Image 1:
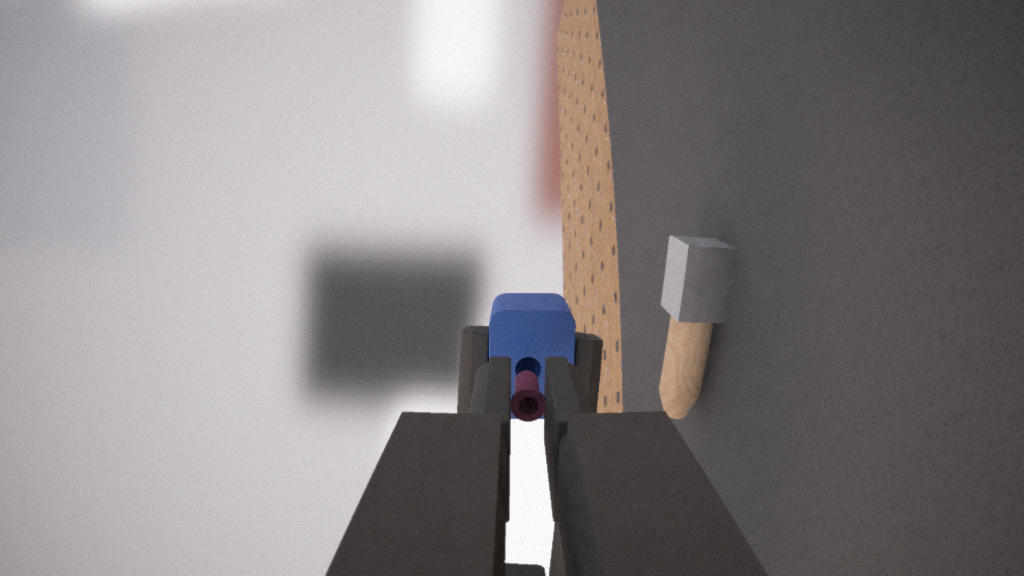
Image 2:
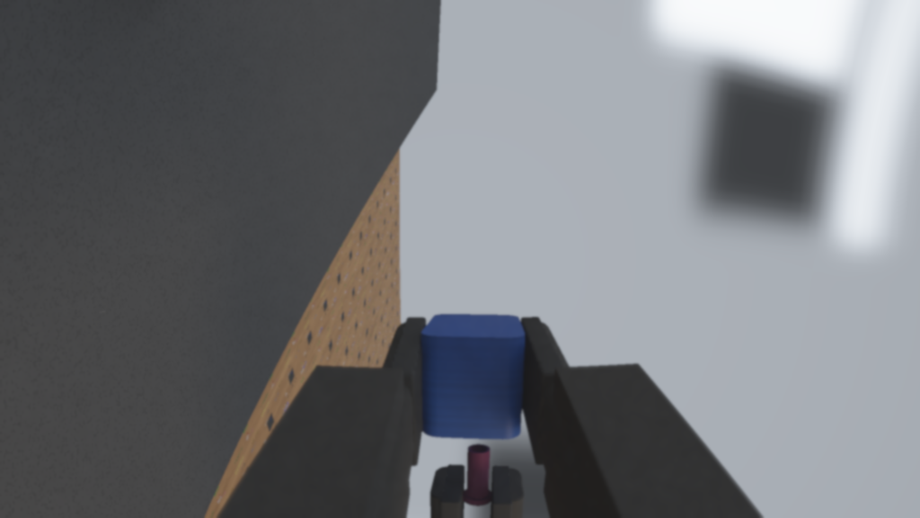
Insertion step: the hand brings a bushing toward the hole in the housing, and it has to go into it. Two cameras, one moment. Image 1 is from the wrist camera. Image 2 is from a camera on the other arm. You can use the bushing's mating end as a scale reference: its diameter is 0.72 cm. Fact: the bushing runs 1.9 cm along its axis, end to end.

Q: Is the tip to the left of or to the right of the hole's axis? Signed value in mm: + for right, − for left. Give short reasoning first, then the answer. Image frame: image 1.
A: Tip at (526, 381), hole at (528, 369)
Gap along the axis ≈ 11.5 mm
Pushed straight in, it lands at (525, 369)
Its miss has a component of 2.5 px left
Scale that way ≈ 3.04 px/mm
Offset = 2.5 / 3.04 = 0.8 mm
=> -0.8

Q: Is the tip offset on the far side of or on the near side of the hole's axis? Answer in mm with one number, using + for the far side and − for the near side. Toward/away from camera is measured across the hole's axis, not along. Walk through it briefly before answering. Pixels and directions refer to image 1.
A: Image 1: tip at (526, 381), hole at (528, 369)
Image 2: tip at (478, 448), hole at (476, 415)
Let g be the gap along the axis, d the offset away from image 1's camera, and s the offset to the right in image 1
s ≈ -0.8 mm
In image 1 it looks 3.7 mm out along the axis: 0.33 g + 0.94 d + 0.01 s = 3.7
In image 2 it looks 10.7 mm out along the axis: 0.93 g + 0.36 d - 0.04 s = 10.7
Solving: g = 11.5 mm, d = -0.1 mm
=> -0.1

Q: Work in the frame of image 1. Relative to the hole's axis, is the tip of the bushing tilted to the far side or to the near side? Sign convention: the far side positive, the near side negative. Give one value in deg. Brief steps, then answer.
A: If it were straight, the bushing would be seen about 21° from end-on
It's seen about 21° from end-on
Its tail end leans 21 - 21 = 0°
=> 0
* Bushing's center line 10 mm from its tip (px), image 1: (527, 393)
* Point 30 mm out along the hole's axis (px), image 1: (531, 405)
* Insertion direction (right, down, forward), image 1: [0.00, -0.18, 0.98]
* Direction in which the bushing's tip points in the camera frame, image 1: [0.00, -0.18, 0.98]
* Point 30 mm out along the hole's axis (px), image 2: (475, 497)
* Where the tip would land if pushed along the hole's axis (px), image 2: (479, 415)
